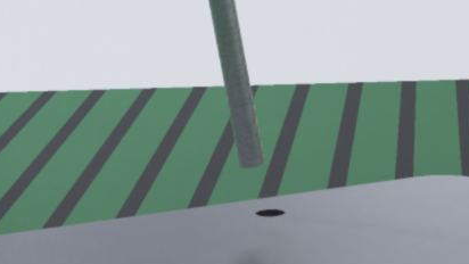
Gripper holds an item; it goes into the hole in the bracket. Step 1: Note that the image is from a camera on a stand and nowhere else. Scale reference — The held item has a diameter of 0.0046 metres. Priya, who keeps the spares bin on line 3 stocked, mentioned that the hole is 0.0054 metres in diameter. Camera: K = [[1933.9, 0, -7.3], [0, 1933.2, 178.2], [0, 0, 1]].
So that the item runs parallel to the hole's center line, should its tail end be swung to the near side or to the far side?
Far side

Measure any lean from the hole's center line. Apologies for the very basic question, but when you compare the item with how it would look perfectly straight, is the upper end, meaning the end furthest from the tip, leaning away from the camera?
No

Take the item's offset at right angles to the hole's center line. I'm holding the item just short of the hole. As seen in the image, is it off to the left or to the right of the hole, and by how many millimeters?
To the left, 3 mm

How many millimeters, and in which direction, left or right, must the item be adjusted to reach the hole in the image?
3 mm, right

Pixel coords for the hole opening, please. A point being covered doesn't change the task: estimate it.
(270, 212)

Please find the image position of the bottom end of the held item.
(252, 164)

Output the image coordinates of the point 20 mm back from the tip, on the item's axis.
(232, 59)

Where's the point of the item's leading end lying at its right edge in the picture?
(264, 161)

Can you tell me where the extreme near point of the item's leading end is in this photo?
(252, 167)

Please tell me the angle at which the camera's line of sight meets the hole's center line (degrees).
75 degrees

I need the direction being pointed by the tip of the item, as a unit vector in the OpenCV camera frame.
[0.21, 0.94, 0.26]

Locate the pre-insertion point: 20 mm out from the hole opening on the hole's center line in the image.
(266, 106)

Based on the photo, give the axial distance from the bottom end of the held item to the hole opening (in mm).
9 mm

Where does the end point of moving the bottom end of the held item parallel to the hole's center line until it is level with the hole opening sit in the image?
(254, 213)

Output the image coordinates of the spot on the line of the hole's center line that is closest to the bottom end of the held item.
(268, 163)

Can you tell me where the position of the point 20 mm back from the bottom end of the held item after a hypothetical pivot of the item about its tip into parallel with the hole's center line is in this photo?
(247, 56)
